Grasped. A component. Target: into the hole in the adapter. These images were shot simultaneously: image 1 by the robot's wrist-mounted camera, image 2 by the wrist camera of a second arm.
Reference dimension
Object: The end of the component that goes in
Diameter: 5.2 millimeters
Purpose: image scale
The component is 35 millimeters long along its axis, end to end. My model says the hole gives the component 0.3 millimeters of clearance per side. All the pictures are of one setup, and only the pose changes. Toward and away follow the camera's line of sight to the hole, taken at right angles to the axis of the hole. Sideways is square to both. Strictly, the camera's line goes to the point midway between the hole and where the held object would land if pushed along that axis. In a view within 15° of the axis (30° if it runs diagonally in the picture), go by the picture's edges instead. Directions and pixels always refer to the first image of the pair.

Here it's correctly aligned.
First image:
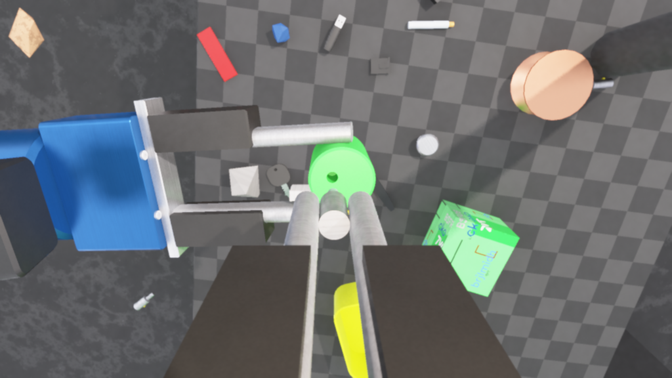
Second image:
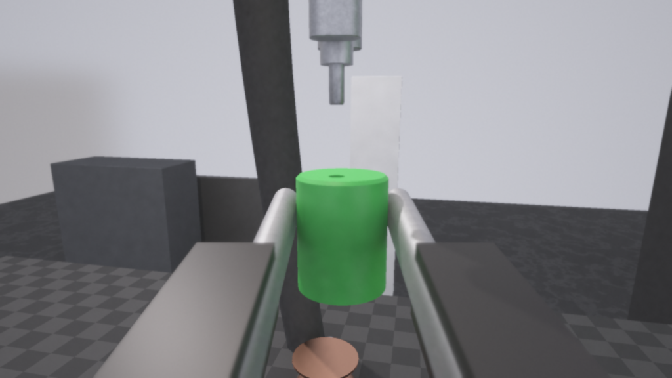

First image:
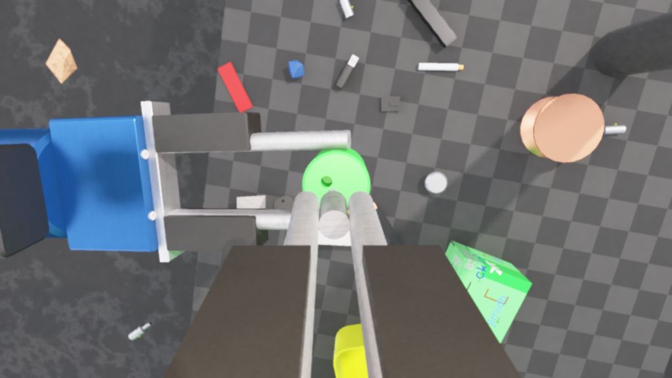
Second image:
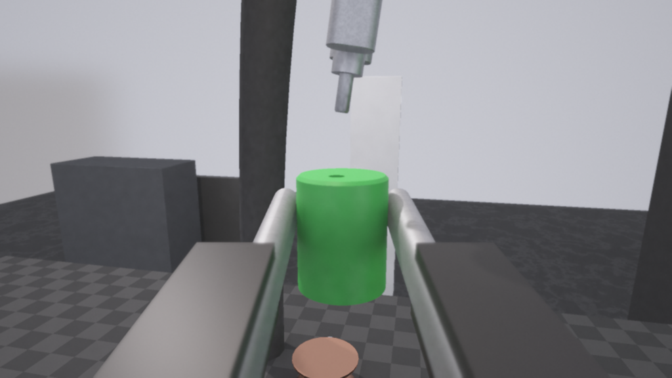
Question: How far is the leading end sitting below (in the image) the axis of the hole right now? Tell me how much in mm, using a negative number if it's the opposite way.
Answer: 1.6
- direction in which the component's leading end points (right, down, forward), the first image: [-0.02, -0.31, 0.95]

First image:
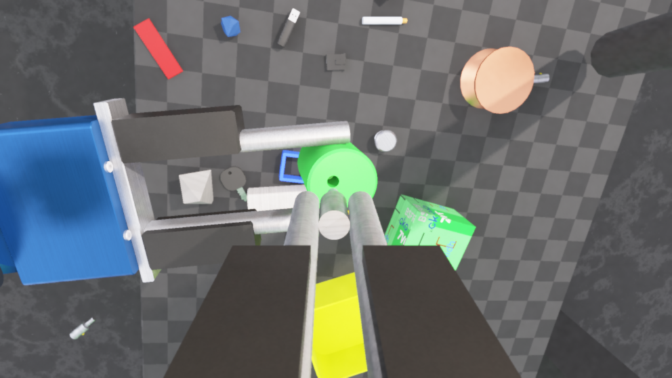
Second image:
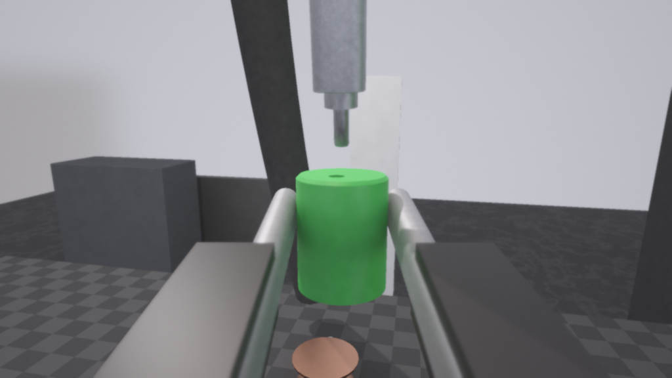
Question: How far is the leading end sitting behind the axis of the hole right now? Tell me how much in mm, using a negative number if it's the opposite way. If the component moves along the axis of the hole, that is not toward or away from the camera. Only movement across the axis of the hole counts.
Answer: 0.5
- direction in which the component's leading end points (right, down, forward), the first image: [-0.02, -0.31, 0.95]
